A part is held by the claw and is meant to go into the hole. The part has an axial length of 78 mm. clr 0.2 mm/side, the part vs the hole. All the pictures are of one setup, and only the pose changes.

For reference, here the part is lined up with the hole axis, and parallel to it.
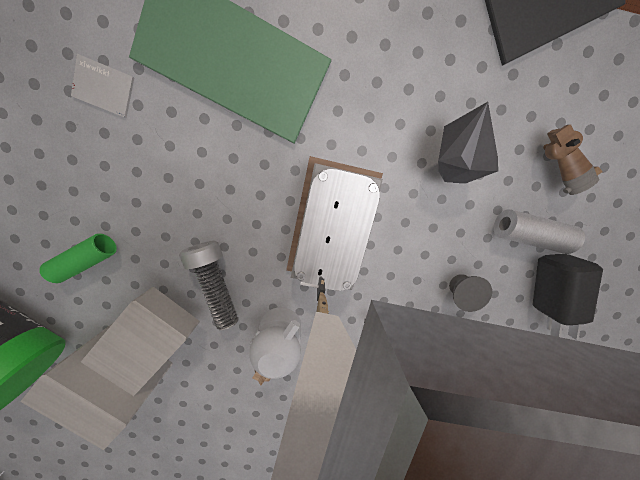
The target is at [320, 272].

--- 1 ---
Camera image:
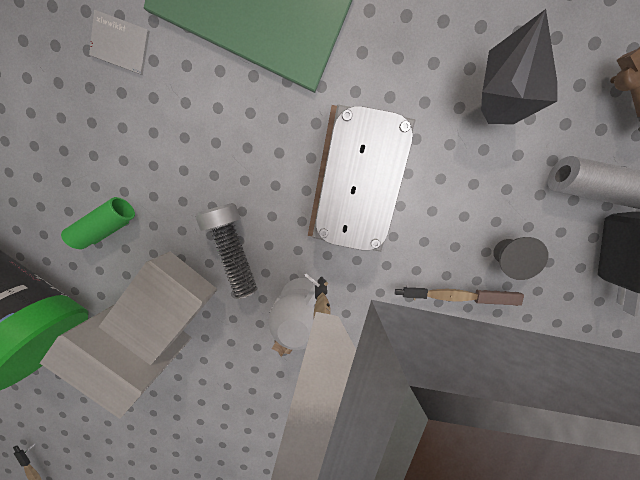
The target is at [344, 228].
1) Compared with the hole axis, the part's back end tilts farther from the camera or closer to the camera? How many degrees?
1° farther
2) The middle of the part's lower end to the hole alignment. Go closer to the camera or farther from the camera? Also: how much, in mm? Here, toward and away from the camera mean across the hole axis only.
29.1 mm closer
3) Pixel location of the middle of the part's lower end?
[320, 279]

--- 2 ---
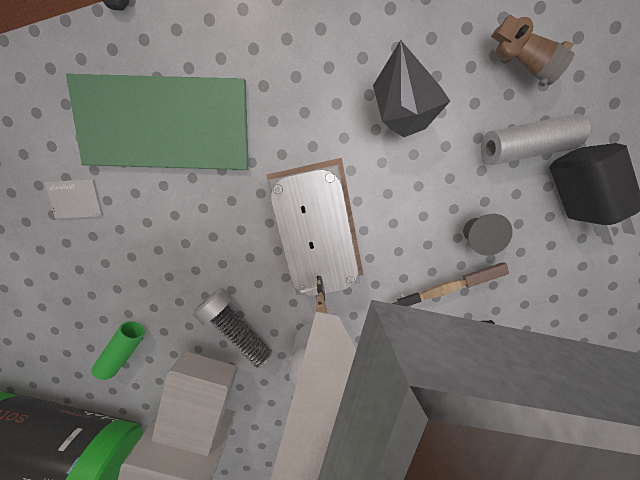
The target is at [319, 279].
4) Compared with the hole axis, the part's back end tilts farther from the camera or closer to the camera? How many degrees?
1° farther
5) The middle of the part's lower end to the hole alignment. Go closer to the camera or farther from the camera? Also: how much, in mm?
2.0 mm farther
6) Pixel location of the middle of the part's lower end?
[320, 279]

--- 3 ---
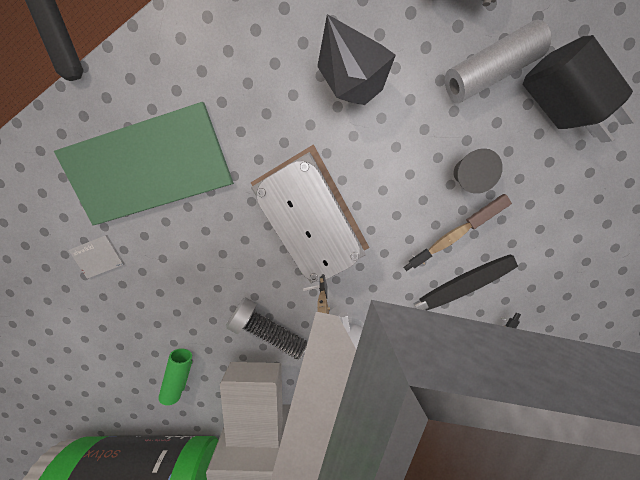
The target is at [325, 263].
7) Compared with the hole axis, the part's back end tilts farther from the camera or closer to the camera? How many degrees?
0°
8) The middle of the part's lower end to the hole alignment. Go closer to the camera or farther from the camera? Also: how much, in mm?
3.0 mm closer
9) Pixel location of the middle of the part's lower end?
[323, 277]

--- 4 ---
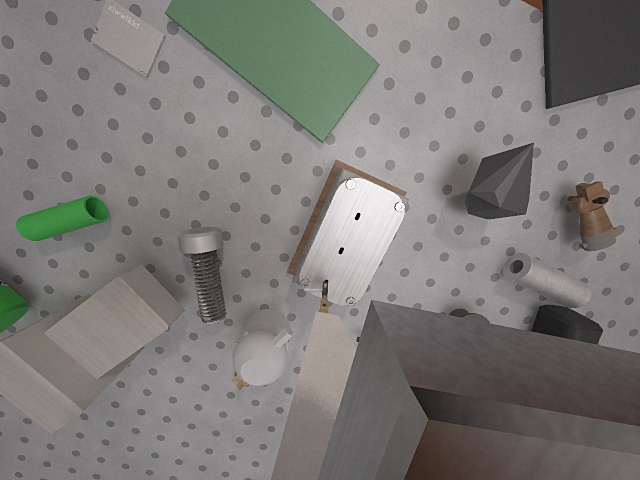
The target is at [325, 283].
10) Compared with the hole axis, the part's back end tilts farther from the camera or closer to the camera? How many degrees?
3° closer
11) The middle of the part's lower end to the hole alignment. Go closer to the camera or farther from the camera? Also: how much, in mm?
0.0 mm
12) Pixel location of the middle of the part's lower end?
[325, 283]

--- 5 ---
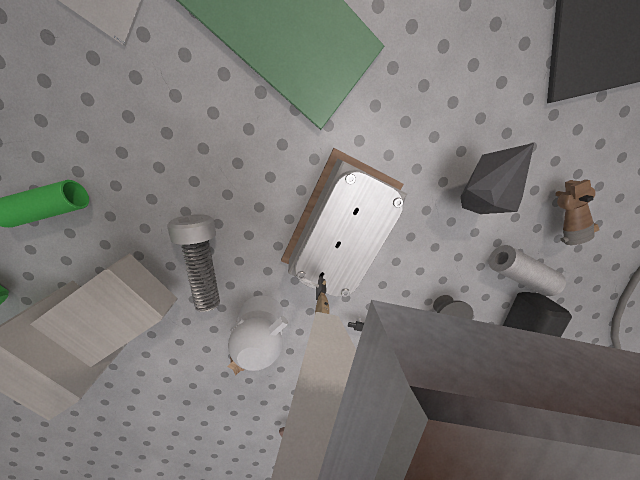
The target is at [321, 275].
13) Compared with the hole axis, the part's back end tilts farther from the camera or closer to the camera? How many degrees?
7° closer
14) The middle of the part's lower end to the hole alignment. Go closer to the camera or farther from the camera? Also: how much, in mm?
0.6 mm closer
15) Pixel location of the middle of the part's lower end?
[320, 279]

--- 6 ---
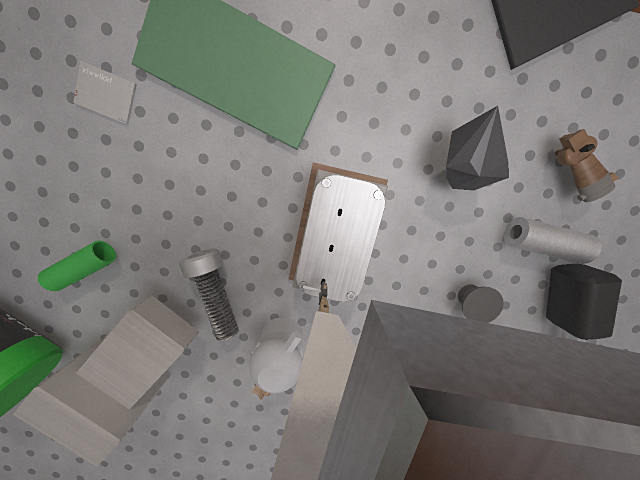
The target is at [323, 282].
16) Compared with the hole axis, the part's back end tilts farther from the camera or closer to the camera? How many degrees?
2° closer
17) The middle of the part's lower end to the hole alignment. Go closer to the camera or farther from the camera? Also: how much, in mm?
0.1 mm closer
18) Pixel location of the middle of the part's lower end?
[323, 284]

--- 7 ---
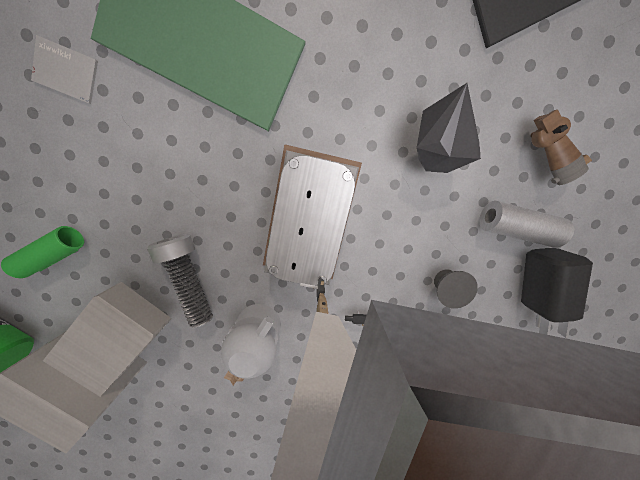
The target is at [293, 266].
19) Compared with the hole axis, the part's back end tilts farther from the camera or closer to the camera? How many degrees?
1° closer
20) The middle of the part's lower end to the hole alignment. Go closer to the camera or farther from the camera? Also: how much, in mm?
5.5 mm closer
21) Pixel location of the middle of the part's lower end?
[320, 280]
